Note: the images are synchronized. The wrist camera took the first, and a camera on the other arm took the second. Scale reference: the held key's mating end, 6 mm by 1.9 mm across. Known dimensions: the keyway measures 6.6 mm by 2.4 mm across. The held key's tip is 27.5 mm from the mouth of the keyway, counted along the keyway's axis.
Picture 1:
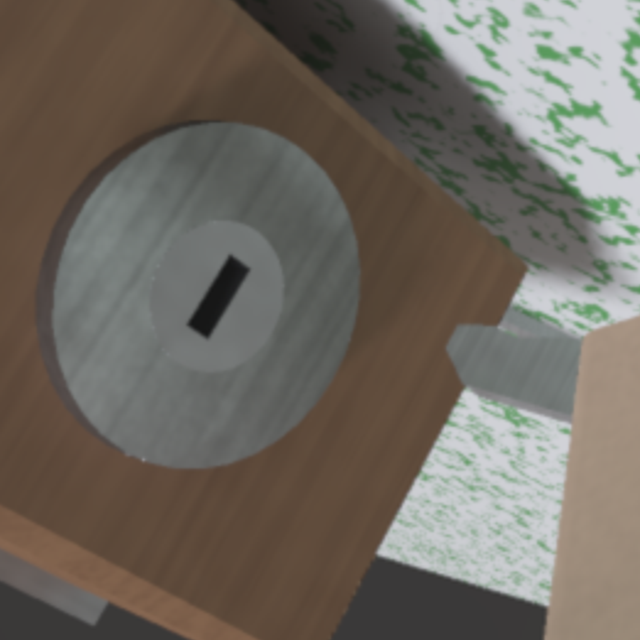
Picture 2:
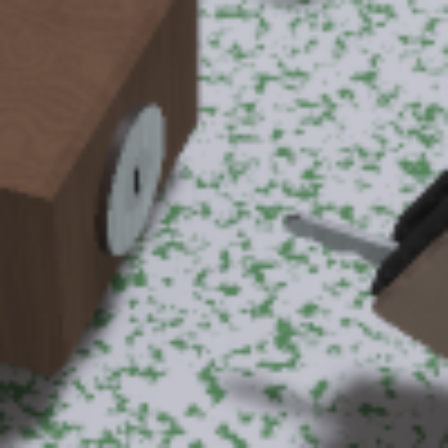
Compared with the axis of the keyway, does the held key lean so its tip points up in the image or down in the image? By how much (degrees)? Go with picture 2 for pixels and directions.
4 deg up
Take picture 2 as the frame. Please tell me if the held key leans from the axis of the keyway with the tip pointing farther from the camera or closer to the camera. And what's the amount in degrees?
4 deg farther
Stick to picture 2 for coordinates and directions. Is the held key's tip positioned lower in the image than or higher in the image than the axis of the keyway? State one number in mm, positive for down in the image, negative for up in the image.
+0.7
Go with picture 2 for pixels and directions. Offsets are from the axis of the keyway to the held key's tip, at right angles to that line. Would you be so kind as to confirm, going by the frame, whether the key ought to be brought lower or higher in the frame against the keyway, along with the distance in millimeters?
Higher, 0.7 mm
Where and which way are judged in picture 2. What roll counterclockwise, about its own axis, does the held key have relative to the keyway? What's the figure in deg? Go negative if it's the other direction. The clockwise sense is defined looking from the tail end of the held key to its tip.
0
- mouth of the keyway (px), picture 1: x=218, y=296
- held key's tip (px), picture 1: x=459, y=342
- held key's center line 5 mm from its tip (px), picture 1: x=513, y=357
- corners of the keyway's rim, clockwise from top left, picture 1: x=229, y=253, x=251, y=269, x=207, y=340, x=185, y=325
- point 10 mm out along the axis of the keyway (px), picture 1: x=296, y=314
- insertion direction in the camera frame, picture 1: [-0.78, -0.11, 0.62]
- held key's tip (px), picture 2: x=285, y=222
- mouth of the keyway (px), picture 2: x=136, y=180
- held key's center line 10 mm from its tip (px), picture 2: x=340, y=240
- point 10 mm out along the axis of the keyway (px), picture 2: x=190, y=194
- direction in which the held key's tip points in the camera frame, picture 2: [-0.87, -0.29, 0.39]
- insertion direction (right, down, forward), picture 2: [-0.91, -0.23, 0.33]
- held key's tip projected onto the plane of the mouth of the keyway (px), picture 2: x=136, y=184
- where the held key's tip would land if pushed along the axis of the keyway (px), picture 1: x=226, y=289
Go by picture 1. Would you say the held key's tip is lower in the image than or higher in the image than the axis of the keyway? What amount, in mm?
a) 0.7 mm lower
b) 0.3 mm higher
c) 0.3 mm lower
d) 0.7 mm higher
d
